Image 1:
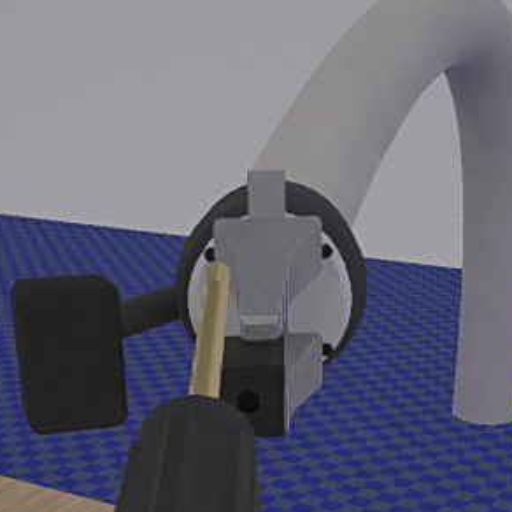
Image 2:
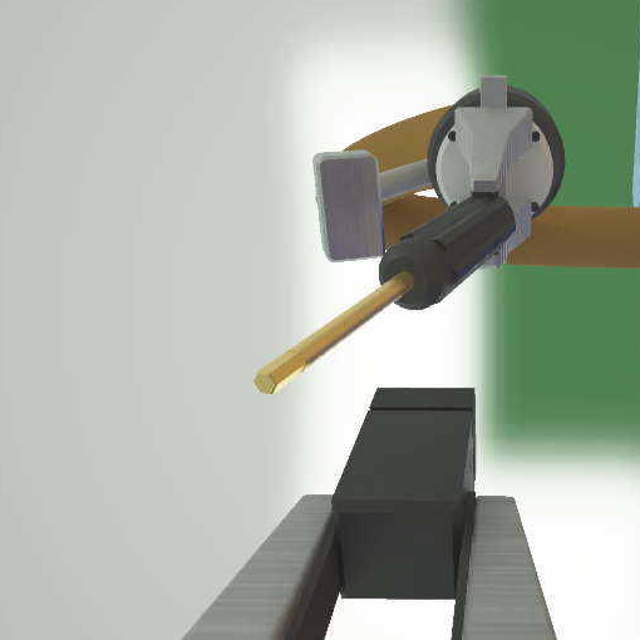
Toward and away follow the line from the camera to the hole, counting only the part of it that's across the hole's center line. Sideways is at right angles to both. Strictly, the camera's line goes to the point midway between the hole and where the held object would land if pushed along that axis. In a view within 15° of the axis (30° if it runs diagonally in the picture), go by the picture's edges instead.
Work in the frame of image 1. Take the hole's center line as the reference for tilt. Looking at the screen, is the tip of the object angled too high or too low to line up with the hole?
Too high
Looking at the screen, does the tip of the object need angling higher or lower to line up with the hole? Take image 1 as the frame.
Lower
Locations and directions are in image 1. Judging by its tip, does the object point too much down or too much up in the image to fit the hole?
up
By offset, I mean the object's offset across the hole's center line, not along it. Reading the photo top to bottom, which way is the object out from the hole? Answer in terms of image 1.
Toward the top
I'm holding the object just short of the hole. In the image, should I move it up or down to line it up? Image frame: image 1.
down
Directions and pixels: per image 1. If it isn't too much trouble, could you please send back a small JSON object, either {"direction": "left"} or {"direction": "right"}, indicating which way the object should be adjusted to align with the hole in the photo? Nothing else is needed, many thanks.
{"direction": "right"}
